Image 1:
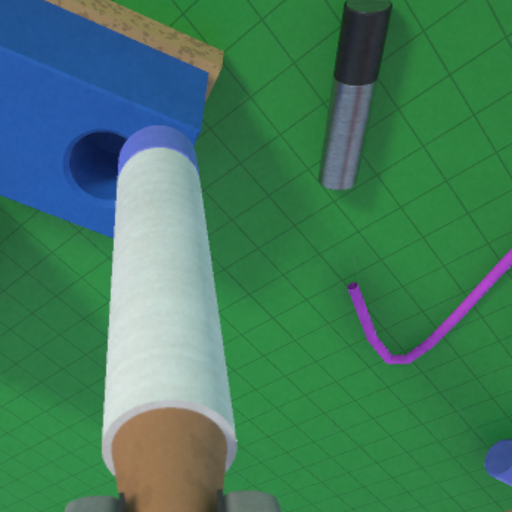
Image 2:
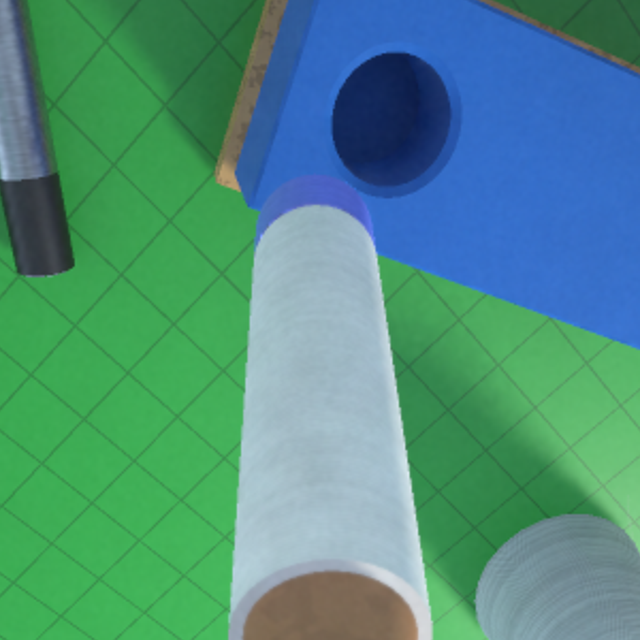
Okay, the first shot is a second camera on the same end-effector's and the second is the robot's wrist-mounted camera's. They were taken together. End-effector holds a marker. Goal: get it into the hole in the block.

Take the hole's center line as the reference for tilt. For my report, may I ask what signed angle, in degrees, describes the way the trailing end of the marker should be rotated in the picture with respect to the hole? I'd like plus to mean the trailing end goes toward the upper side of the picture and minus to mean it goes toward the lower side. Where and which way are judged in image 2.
+9°
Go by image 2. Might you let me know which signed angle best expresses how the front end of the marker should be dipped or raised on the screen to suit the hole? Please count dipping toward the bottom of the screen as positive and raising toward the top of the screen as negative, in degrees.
+9°
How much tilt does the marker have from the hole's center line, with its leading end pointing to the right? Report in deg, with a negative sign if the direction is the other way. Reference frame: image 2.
7
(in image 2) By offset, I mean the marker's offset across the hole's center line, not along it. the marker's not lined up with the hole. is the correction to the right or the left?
to the right
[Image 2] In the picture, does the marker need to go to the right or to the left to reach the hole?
It needs to go to the right.
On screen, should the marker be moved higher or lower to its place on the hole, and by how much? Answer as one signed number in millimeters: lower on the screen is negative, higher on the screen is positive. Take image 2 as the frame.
+12 mm
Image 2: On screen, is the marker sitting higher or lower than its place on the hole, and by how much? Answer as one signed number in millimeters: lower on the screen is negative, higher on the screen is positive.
-12 mm
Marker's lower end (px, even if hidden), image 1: (157, 163)
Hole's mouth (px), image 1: (105, 170)
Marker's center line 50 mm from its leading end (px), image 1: (162, 298)
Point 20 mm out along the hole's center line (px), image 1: (91, 222)
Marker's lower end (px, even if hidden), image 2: (313, 232)
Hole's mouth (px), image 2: (393, 123)
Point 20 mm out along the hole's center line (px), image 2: (424, 145)
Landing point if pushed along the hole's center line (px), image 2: (300, 210)
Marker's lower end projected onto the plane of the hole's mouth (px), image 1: (164, 127)
